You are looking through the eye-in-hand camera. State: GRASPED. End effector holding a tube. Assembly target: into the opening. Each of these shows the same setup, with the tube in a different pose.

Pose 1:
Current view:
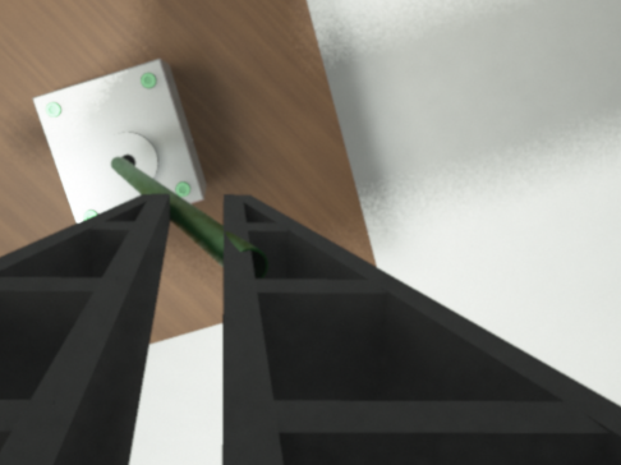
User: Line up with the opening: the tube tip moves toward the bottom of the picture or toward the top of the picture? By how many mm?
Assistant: 1.4 mm down
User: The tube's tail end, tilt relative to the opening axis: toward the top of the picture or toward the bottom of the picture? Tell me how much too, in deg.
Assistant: 0.2° down
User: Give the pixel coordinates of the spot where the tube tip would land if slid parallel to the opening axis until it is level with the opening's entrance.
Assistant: (127, 157)
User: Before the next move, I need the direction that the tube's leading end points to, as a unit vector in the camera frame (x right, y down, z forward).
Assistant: [-0.29, -0.19, 0.94]

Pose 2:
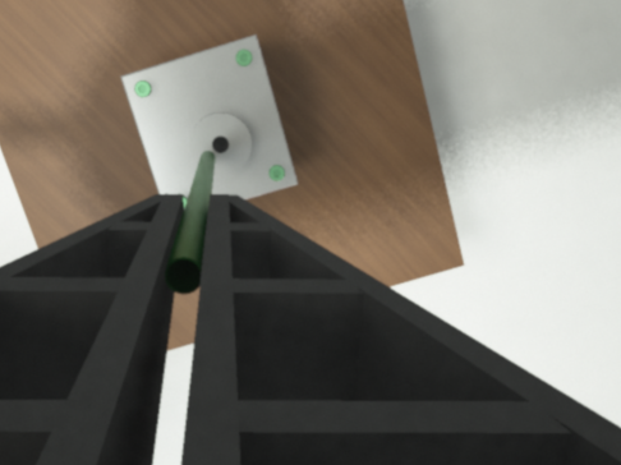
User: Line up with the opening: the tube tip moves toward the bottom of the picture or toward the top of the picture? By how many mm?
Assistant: 3.4 mm up
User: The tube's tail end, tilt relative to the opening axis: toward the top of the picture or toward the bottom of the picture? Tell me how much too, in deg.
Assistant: 0.0°
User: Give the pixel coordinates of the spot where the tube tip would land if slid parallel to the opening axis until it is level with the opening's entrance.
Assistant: (208, 155)
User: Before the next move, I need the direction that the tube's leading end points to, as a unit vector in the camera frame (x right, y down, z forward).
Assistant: [-0.02, -0.21, 0.98]

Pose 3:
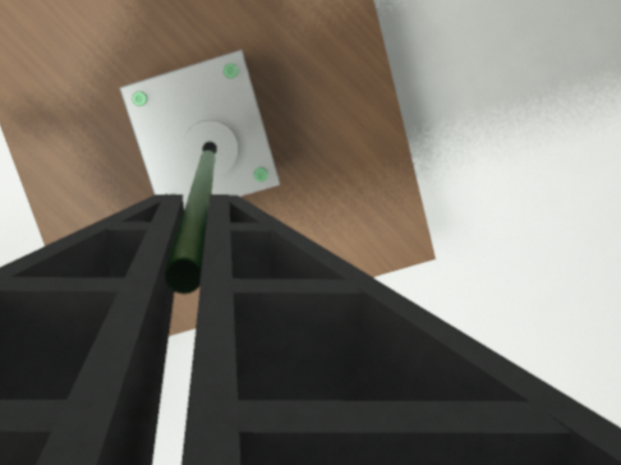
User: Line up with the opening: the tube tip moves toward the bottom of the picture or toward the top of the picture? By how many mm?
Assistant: 0.0 mm
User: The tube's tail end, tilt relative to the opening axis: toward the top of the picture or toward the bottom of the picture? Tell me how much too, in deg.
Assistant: 0.0°
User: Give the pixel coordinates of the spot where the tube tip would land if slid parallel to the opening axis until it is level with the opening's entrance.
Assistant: (209, 148)
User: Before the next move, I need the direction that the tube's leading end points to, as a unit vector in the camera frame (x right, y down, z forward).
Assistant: [-0.02, -0.21, 0.98]

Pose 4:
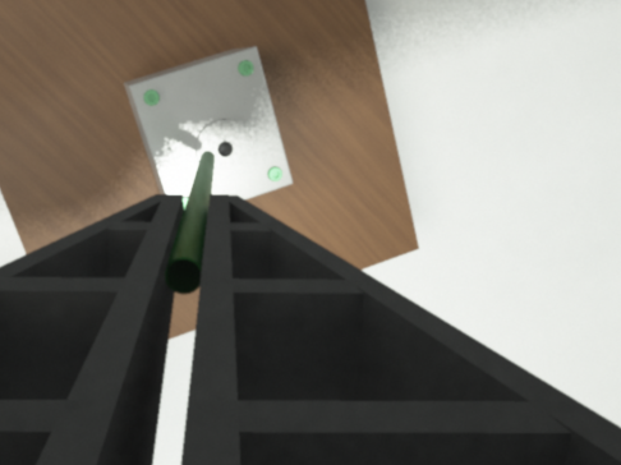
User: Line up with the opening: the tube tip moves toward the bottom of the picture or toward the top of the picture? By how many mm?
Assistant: 0.1 mm up
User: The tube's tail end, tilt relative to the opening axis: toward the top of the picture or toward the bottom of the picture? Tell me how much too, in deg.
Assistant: 1.5° up
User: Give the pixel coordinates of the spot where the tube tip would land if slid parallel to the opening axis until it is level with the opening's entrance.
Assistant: (197, 150)
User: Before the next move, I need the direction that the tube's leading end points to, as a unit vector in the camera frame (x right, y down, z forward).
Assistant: [-0.02, -0.21, 0.98]

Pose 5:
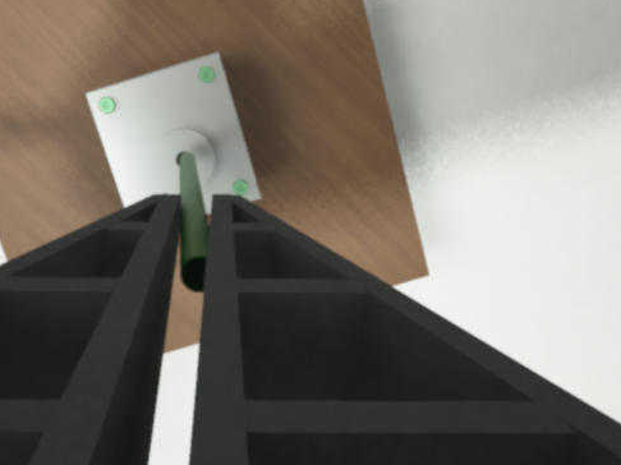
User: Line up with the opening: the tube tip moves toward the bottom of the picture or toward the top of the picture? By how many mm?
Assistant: 1.1 mm down
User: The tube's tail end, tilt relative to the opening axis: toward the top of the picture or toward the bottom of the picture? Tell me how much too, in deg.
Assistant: 0.2° up
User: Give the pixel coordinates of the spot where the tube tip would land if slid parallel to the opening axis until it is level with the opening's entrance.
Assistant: (188, 156)
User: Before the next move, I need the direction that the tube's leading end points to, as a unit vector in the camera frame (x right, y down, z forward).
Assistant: [-0.08, -0.21, 0.97]
